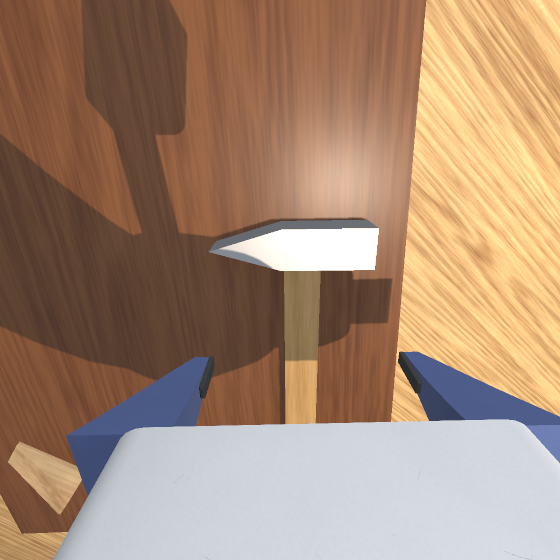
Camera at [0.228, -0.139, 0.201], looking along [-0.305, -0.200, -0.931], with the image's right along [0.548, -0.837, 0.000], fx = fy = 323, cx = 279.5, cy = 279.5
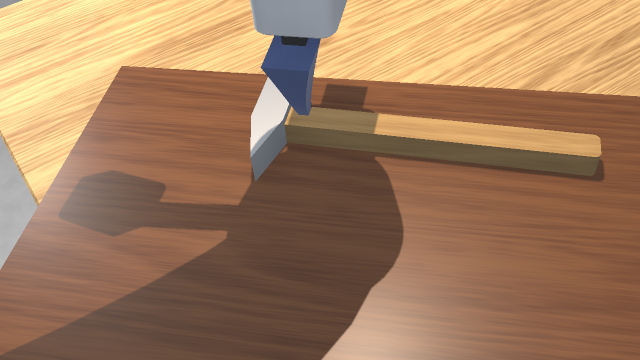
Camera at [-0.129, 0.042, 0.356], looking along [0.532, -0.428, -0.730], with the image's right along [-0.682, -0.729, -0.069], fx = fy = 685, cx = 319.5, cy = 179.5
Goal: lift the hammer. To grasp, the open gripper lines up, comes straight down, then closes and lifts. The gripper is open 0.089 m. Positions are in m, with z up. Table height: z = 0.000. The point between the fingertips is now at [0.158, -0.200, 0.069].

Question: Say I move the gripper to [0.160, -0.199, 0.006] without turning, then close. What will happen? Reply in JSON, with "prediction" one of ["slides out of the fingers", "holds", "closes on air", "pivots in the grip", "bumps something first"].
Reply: {"prediction": "holds"}

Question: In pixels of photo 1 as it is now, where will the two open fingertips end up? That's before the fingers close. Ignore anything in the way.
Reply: [232, 301] and [366, 298]
